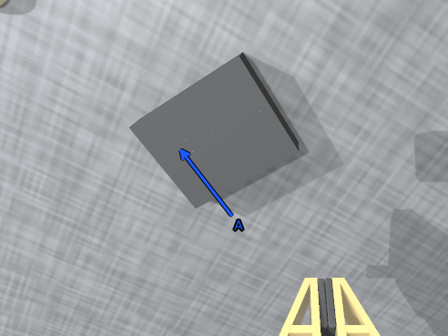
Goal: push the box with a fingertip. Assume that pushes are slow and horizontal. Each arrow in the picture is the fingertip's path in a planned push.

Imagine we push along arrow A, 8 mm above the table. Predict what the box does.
It slides, and turns clockwise by about 35° (seen from above).

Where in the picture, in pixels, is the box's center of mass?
(217, 135)

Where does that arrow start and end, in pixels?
From (231, 215) to (181, 150)
